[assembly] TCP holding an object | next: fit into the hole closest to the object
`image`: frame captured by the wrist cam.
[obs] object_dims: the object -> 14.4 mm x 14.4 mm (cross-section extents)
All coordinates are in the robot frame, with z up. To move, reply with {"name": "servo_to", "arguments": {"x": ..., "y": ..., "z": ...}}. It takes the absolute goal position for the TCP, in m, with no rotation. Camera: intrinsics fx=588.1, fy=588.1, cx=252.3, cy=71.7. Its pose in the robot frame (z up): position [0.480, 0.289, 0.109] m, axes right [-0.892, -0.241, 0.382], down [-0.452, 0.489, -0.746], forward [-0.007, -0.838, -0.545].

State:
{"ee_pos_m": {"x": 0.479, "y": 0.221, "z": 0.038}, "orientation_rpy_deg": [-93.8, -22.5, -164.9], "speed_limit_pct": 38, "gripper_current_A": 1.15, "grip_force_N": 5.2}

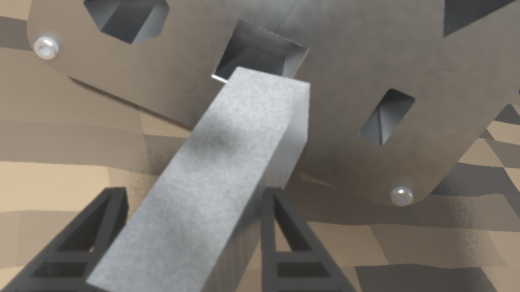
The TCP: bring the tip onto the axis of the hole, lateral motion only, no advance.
{"name": "servo_to", "arguments": {"x": 0.483, "y": 0.222, "z": 0.037}}

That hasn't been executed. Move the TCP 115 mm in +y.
{"name": "servo_to", "arguments": {"x": 0.479, "y": 0.336, "z": 0.038}}

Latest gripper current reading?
1.15 A
